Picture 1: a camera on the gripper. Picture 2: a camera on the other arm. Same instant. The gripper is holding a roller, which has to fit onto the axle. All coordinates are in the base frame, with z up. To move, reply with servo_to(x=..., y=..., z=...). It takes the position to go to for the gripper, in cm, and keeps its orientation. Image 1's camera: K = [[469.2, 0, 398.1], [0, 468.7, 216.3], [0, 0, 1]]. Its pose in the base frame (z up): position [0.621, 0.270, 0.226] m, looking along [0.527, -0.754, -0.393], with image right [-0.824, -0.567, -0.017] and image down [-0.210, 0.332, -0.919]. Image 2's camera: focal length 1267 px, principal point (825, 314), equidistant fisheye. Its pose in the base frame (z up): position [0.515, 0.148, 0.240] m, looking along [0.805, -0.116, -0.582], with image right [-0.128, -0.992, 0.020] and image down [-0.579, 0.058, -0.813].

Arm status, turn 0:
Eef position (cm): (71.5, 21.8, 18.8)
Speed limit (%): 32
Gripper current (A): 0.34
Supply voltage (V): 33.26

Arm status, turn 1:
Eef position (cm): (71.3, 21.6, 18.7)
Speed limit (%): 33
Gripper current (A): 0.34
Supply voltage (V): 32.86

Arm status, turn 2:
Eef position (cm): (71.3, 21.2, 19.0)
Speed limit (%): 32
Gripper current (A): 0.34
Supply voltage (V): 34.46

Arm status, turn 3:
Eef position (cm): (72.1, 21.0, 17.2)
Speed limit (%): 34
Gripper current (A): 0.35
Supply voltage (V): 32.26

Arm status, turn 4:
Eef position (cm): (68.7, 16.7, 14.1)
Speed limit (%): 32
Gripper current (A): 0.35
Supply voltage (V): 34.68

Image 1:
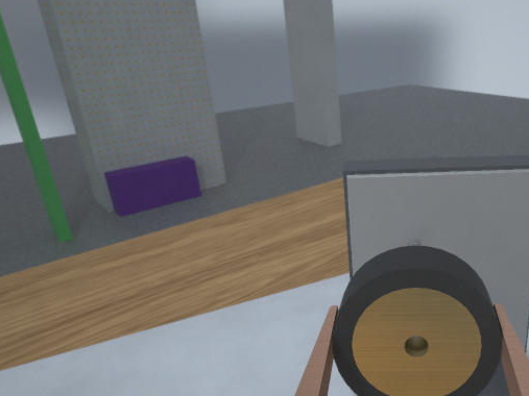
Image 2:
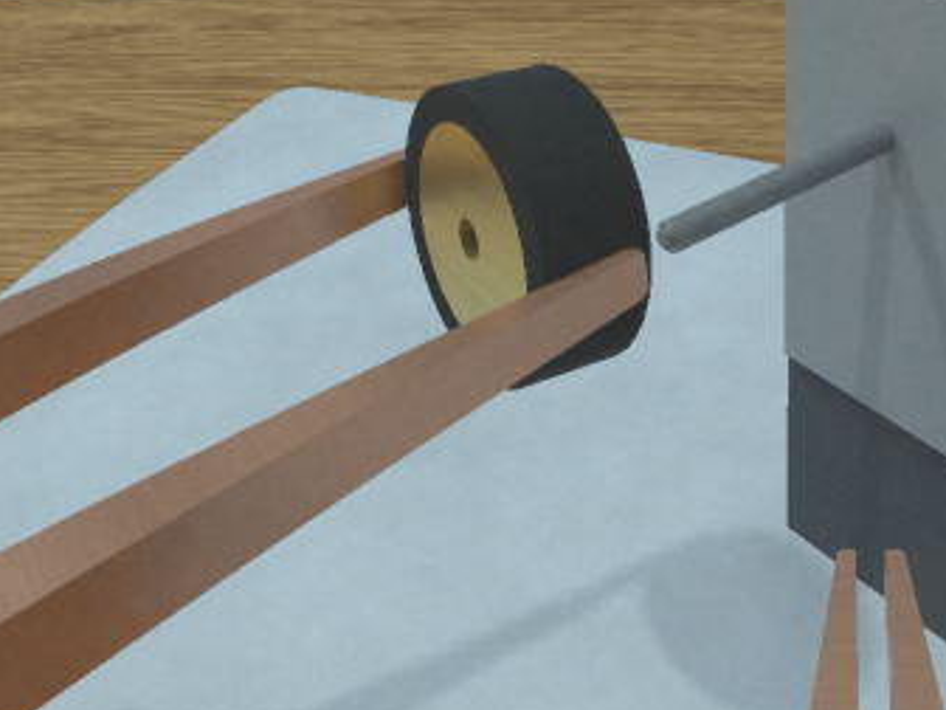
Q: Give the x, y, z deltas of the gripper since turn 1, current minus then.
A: (-2.6, -4.9, -4.6)
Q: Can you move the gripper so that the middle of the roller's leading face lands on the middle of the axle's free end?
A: servo_to(x=69.1, y=15.3, z=13.2)
